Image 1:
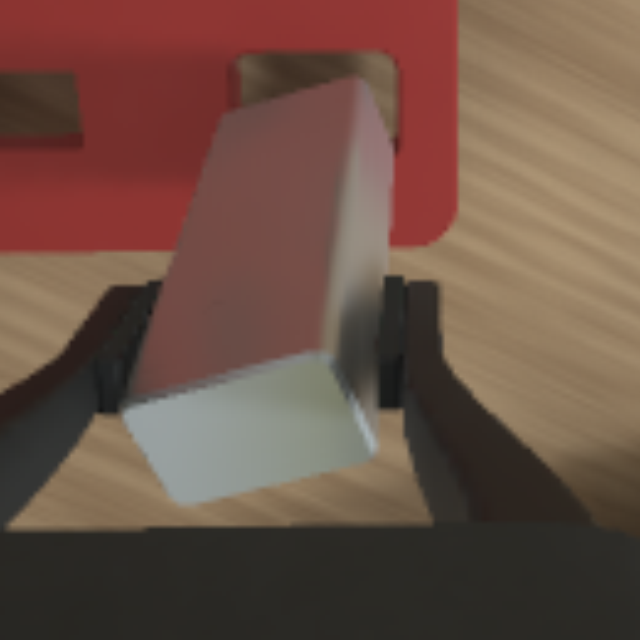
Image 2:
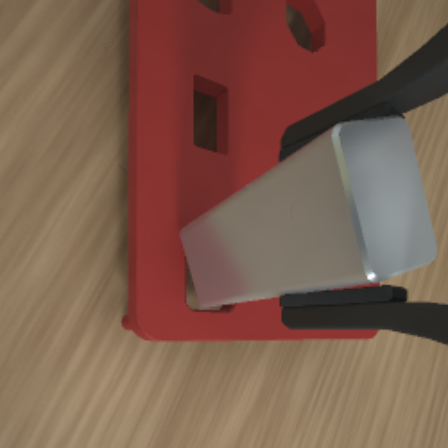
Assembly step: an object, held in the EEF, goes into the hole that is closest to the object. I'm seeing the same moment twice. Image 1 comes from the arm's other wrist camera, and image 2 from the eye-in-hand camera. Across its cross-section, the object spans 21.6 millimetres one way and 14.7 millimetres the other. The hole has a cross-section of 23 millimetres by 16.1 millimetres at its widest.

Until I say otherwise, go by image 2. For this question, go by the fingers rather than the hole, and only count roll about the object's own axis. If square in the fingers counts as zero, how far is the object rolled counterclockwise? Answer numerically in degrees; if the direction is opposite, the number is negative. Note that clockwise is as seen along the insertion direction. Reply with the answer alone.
17

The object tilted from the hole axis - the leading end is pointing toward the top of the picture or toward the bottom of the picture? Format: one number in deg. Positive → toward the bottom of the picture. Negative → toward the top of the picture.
3

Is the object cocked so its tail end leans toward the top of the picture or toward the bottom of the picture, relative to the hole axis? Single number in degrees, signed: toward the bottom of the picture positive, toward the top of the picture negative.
-3

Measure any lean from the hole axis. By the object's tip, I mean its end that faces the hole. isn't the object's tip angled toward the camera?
no

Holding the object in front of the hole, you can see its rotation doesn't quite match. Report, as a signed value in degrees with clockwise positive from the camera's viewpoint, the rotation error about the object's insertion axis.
-17 degrees

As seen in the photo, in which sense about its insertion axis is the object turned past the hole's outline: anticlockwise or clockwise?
anticlockwise

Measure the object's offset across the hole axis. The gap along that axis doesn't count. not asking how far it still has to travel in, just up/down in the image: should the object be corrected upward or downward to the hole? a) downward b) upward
a

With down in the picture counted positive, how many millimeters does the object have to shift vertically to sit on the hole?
1.4 mm

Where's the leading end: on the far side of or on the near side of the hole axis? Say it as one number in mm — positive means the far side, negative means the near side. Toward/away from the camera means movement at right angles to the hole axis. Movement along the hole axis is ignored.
-2.3

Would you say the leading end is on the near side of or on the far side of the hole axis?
Near side
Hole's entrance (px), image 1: (315, 107)
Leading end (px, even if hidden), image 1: (308, 136)
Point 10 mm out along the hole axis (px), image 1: (307, 134)
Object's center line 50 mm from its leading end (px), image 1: (254, 404)
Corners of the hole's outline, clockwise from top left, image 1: (230, 54), (395, 52), (397, 158), (238, 160)
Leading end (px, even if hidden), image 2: (212, 263)
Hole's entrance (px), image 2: (211, 268)
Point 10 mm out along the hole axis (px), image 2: (234, 263)
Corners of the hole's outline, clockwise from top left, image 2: (187, 223), (234, 231), (234, 310), (187, 308)
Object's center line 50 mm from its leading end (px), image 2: (367, 204)
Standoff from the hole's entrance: 4.3 mm
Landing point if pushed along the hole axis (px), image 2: (204, 265)
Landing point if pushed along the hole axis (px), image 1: (311, 124)

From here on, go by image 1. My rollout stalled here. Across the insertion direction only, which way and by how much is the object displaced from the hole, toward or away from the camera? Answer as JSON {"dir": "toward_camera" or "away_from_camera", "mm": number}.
{"dir": "away_from_camera", "mm": 2.7}

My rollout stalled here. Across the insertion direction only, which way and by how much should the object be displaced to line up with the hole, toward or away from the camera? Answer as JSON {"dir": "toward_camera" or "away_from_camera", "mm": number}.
{"dir": "toward_camera", "mm": 2.7}
